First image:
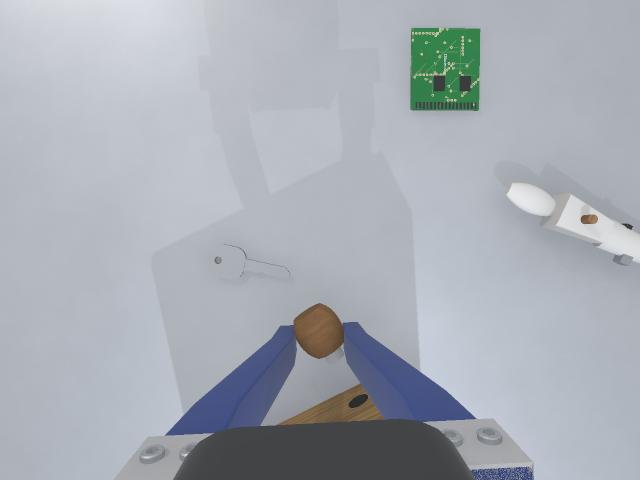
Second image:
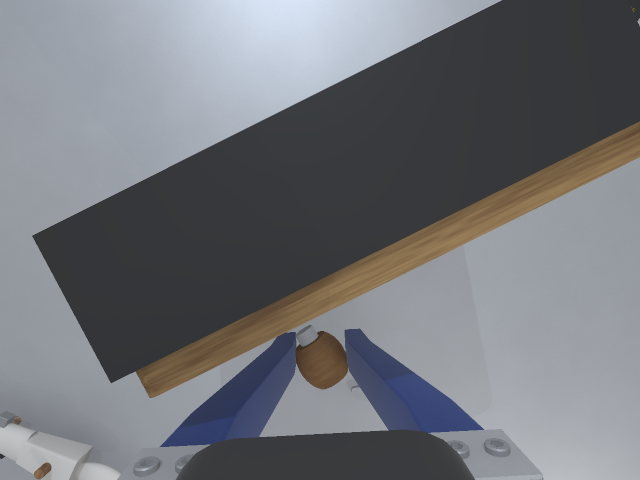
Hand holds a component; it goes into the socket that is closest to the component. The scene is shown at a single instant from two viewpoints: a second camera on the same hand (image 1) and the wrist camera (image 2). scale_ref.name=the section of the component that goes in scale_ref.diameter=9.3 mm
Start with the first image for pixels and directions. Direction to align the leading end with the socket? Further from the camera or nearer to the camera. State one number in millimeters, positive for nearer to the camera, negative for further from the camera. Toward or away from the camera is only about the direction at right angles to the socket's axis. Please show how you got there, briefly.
The first image: leading end at (336, 358), socket at (358, 400)
The second image: leading end at (303, 330), socket at (280, 283)
Let g be the gap along the axis, d the offset away from the first image's camera, and s the offset to the right in the first image
s ≈ -0.3 mm
In the first image it looks 21.4 mm out along the axis: 0.91 g + 0.41 d = 21.4
In the second image it looks 24.3 mm out along the axis: 1.0 g - 0.09 d - 0.02 s = 24.3
Solving: g = 24.2 mm, d = -1.4 mm
=> -1.4
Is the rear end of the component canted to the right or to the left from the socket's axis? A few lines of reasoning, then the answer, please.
Leading end at (336, 358)
20 mm back along its center line: (314, 324)
If it were straight, that would be at (318, 322)
The difference has a component of 4.0 px to the left
At about 2.07 px/mm, that's 4.0 / 2.07 = 1.9 mm
Its rear end leans asin(1.9 / 20) = 5° that way, so its leading end points to the right
=> left
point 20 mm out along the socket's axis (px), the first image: (340, 364)
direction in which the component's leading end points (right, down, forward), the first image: [0.53, 0.85, 0.03]
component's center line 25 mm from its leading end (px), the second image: (331, 375)
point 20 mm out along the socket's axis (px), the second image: (299, 321)
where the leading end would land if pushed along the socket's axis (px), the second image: (280, 284)
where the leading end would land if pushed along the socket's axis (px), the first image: (358, 402)
